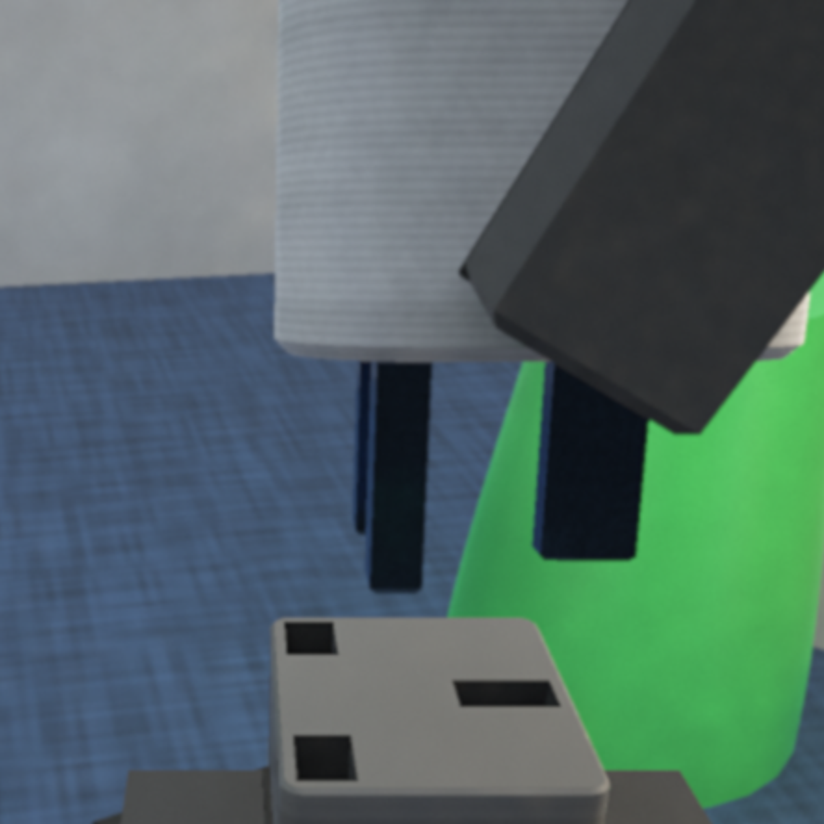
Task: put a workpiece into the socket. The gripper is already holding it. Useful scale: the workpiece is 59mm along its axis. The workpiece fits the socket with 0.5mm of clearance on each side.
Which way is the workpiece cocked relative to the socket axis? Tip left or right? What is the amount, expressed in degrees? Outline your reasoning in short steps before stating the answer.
Tip at x=494, y=556
30 mm back along its center line: x=517, y=183
If it were straight, that would be at x=531, y=187
The difference has a component of 13.4 px left
At about 13.26 px/mm, that's 13.4 / 13.26 = 1.0 mm
Its back end leans asin(1.0 / 30) = 2° that way, so its tip points right
Answer: right, 2°

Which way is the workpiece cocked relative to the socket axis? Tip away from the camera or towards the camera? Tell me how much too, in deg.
towards, 11°

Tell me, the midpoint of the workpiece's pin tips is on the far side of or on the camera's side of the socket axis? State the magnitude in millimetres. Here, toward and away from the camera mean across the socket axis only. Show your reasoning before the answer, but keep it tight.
Tip at x=494, y=556, socket at x=422, y=693
Gap along the axis ≈ 13.2 mm
Pushed straight in, it lands at x=480, y=691
Its miss has a component of 6.7 px away from the camera
Scale that way ≈ 5.31 px/mm
Offset = 6.7 / 5.31 = 1.3 mm
Answer: far side, 1.3 mm

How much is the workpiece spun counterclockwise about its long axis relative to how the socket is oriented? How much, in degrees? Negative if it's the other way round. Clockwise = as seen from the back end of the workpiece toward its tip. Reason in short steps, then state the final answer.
Across its tip, its midline runs from x=359, y=555 to x=630, y=557
Matched to the socket, that would run from x=359, y=556 to x=628, y=556
So it's rolled about 2° clockwise
Answer: -2
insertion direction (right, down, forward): [0.00, 0.88, 0.47]
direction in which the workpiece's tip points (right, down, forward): [0.00, 0.96, 0.30]
